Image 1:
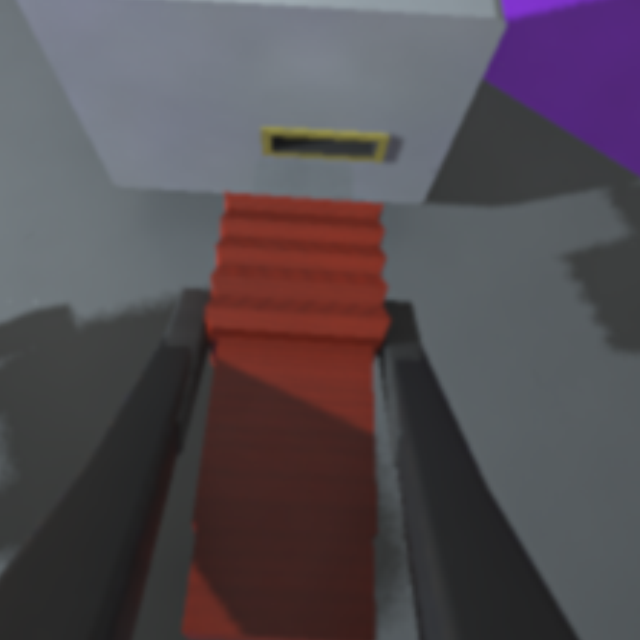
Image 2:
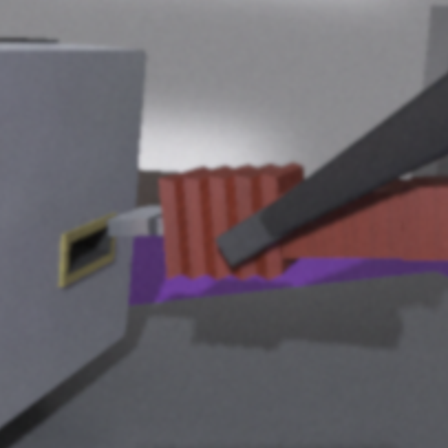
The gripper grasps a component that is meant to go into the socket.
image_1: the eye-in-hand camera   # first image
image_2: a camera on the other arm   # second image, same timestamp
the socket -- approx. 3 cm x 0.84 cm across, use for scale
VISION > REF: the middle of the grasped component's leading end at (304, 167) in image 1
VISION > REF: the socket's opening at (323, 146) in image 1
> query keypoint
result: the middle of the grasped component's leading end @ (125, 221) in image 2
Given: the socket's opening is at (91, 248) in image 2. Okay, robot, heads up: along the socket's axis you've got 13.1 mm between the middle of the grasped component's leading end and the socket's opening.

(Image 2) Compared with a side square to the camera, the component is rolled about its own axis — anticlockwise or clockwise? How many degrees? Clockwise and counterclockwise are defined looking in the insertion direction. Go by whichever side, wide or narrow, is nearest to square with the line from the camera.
anticlockwise, 8°
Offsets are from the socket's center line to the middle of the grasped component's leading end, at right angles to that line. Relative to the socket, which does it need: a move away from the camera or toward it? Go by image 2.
away
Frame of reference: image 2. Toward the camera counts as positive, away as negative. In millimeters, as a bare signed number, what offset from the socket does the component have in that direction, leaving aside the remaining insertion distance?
8
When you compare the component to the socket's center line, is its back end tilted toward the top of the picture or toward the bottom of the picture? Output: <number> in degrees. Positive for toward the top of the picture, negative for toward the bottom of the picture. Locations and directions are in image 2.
10
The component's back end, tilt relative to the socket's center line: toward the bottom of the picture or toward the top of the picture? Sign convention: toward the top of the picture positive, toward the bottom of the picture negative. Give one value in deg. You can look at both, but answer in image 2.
10
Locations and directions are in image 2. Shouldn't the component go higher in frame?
No
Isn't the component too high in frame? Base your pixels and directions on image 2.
Yes
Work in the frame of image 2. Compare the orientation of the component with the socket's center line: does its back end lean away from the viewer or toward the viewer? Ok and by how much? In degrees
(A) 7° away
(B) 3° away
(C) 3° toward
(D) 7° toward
C
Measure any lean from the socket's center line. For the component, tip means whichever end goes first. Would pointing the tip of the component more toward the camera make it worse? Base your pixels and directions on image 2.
No
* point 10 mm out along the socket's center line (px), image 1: (322, 176)
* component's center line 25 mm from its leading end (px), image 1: (299, 248)
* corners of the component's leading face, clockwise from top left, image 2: (107, 219), (140, 207), (141, 222), (108, 235)
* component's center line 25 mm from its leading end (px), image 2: (204, 218)
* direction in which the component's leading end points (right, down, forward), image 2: [-0.89, -0.02, 0.46]
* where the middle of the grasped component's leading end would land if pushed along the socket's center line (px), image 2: (86, 214)
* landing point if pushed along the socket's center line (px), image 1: (306, 126)
